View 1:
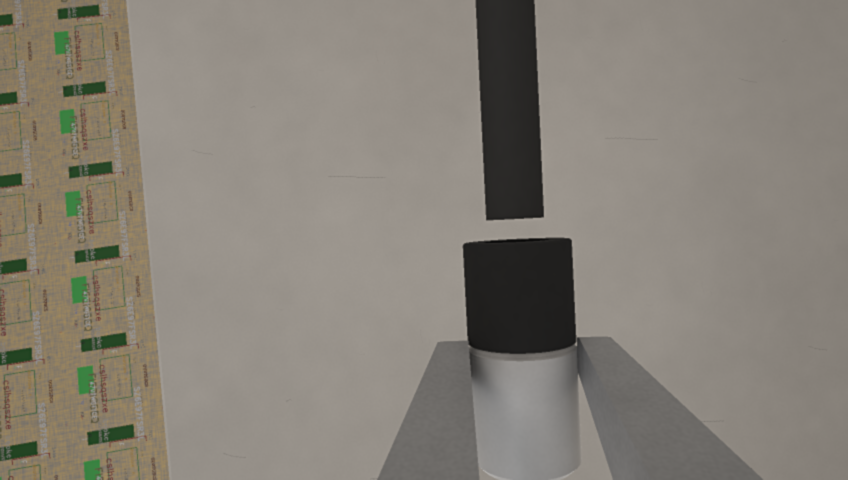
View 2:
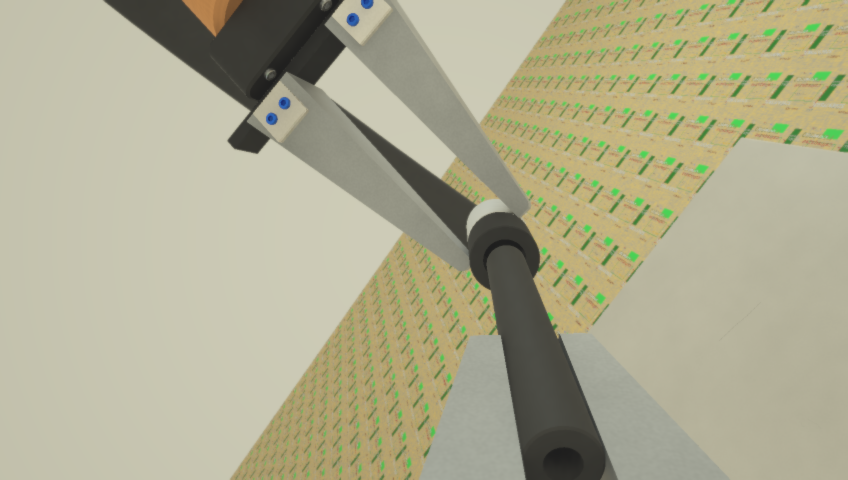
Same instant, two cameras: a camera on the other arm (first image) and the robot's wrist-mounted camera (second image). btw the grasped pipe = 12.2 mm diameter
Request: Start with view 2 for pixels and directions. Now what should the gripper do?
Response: It's lined up and straight, so guide it straight in.
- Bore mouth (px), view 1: (516, 240)
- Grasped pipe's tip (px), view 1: (514, 218)
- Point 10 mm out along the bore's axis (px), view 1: (514, 193)
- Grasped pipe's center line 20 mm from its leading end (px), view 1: (510, 123)
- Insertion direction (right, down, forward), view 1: [0.05, 1.00, 0.03]
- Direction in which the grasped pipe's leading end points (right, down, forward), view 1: [0.05, 1.00, 0.04]
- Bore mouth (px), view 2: (504, 260)
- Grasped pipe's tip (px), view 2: (506, 264)
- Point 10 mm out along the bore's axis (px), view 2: (507, 269)
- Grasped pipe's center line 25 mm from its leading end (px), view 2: (513, 291)
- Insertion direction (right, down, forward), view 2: [0.04, -0.26, 0.97]
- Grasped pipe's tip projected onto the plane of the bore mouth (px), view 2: (504, 259)
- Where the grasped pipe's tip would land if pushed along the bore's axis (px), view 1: (515, 240)
